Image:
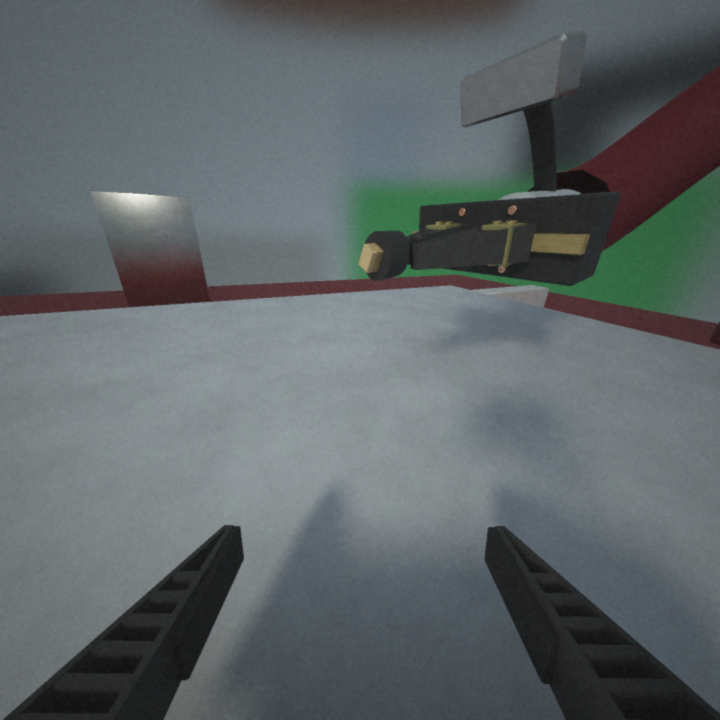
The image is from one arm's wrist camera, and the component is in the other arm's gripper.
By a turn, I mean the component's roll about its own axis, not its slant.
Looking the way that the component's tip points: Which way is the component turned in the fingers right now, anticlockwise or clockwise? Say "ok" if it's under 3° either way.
anticlockwise

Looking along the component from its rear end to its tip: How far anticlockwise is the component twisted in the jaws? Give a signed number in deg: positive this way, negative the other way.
28

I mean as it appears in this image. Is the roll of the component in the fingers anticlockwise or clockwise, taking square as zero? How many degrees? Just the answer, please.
28° clockwise

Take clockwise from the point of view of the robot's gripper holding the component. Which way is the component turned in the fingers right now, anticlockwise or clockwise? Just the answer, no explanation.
anticlockwise
